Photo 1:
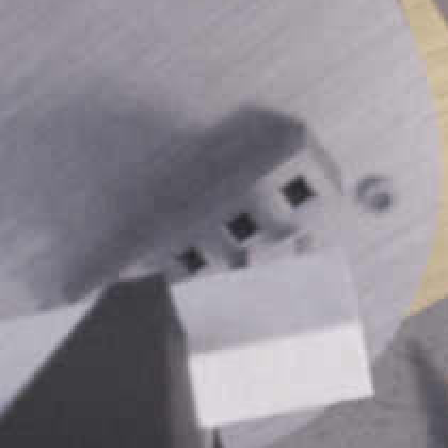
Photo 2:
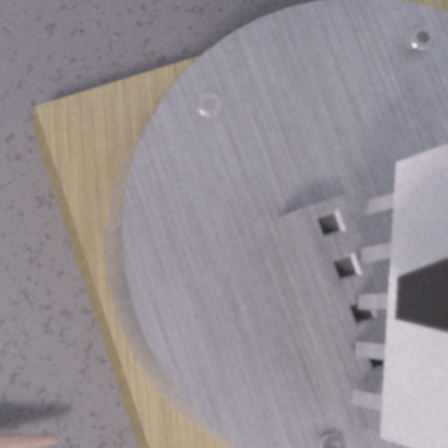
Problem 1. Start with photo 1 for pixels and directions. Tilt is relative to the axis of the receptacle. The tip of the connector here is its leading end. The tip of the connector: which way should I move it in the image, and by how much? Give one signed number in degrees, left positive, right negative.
-2°

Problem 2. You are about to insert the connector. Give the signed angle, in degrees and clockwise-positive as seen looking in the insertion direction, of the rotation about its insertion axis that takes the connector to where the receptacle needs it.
-23°

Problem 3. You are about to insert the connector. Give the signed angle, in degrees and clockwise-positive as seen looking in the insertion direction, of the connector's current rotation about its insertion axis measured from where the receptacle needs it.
+23°

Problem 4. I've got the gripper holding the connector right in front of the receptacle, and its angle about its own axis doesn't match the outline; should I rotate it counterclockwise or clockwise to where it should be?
Rotate it 23° counterclockwise.

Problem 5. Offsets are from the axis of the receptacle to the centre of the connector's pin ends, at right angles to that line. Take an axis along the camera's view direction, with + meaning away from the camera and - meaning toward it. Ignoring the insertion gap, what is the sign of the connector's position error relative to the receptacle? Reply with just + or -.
+

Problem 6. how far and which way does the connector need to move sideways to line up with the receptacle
1.3 mm right

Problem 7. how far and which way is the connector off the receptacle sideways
1.3 mm left

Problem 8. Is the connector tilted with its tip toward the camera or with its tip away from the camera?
It's tilted 2° with its tip away from the camera.
